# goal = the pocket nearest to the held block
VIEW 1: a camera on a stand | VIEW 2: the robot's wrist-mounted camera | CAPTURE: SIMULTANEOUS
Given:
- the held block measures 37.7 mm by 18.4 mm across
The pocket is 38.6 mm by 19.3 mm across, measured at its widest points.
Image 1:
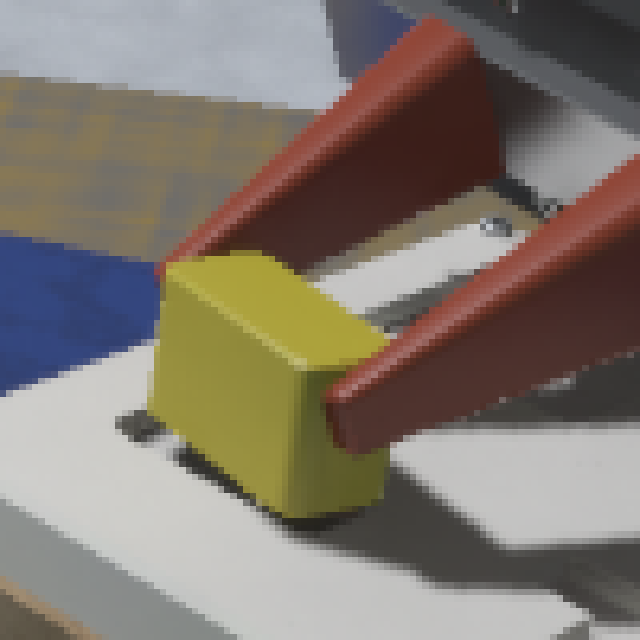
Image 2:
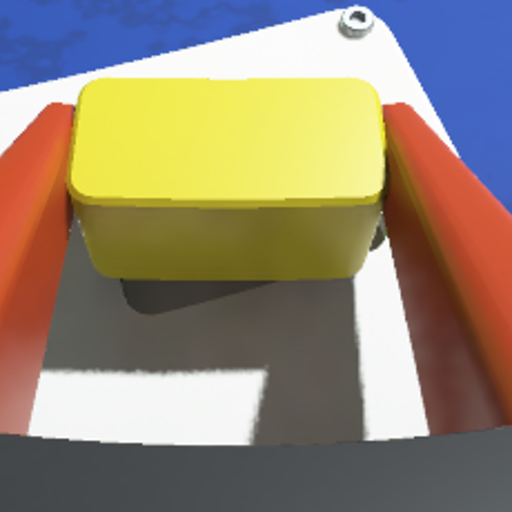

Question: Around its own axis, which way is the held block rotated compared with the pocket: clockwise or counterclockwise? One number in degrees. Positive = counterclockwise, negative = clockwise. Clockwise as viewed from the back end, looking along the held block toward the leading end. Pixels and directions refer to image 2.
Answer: -16

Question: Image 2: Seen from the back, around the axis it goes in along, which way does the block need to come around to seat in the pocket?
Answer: Counterclockwise

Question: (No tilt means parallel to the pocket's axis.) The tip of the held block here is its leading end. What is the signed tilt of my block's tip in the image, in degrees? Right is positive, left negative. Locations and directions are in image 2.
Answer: -3°

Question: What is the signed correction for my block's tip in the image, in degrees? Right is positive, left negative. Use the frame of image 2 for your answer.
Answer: 3°

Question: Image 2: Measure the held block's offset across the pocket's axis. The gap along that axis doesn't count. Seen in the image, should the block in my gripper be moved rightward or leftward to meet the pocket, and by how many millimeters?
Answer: Rightward, 2 mm

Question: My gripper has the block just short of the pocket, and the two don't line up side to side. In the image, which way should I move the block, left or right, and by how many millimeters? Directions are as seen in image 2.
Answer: Right, 2 mm
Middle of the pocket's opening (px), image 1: (246, 461)
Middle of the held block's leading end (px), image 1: (262, 455)
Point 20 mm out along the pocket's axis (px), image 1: (270, 336)
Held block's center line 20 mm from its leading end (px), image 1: (281, 327)
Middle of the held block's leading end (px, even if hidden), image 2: (228, 223)
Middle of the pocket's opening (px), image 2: (246, 226)
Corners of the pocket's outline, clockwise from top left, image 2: (101, 203), (347, 137), (396, 243), (130, 320)
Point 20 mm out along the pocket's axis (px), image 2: (241, 157)
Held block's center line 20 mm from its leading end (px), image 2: (228, 150)
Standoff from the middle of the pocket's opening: 2 mm
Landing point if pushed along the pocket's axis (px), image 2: (229, 230)
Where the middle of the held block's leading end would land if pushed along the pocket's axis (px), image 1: (259, 469)

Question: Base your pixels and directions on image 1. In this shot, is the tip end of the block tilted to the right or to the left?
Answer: It's tilted to the right.

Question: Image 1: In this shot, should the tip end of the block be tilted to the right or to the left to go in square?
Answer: It should be tilted to the left.
